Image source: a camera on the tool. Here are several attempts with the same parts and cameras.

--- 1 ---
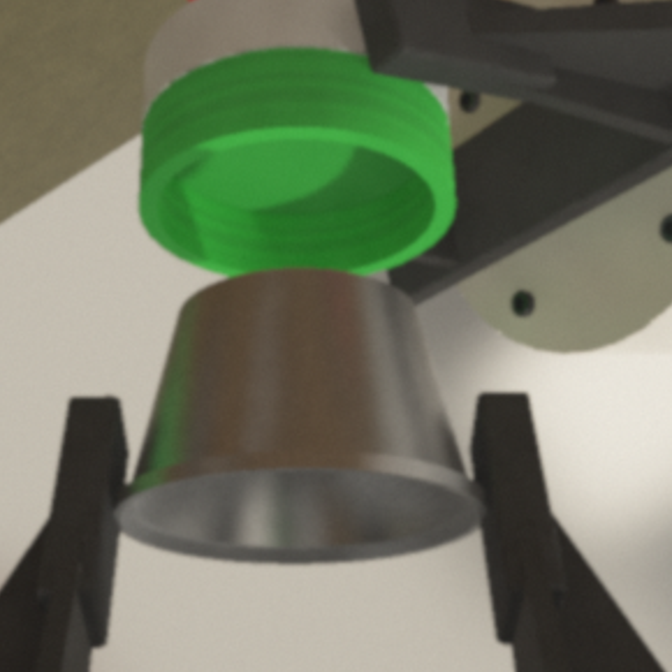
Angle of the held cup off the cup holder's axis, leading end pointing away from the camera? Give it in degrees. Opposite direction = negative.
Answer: 0

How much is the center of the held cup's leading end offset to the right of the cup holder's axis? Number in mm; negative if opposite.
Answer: 0.0
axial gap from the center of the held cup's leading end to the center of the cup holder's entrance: 16.4 mm

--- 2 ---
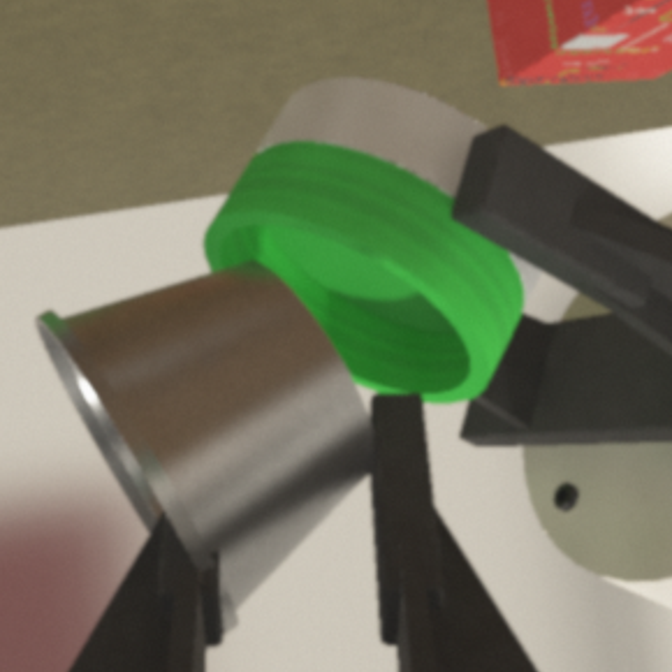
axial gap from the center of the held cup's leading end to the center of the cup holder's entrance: 10.7 mm

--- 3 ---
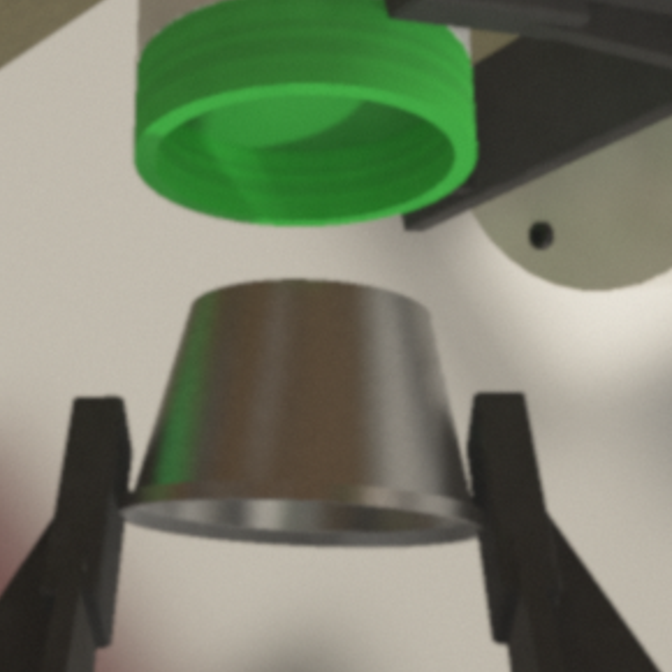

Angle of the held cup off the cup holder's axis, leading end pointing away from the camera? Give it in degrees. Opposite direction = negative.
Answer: 0

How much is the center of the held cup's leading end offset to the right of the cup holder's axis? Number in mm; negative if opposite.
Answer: 0.5
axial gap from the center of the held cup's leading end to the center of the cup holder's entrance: 17.8 mm

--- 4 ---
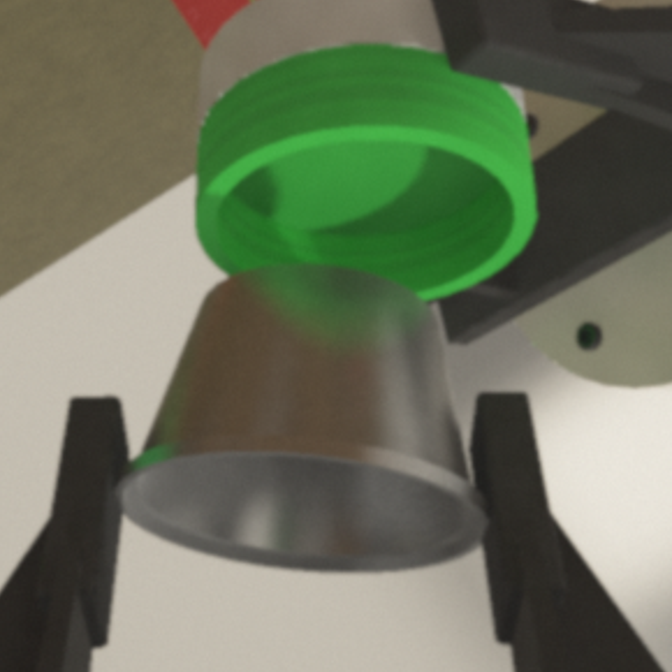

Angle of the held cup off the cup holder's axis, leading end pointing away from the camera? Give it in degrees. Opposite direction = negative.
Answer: 0

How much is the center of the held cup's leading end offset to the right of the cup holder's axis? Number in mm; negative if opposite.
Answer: -6.5
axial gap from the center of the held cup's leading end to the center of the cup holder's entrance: 8.5 mm
